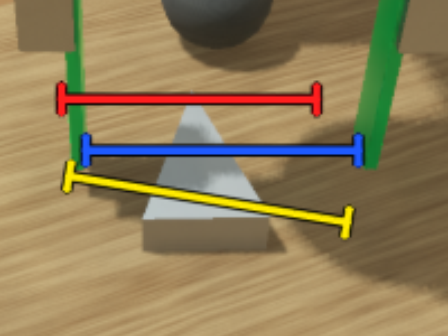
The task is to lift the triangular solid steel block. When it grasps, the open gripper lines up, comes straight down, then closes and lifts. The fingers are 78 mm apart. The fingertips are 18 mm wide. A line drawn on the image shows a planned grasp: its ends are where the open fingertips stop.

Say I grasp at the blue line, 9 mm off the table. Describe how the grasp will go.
It's held firmly, and lifts cleanly.
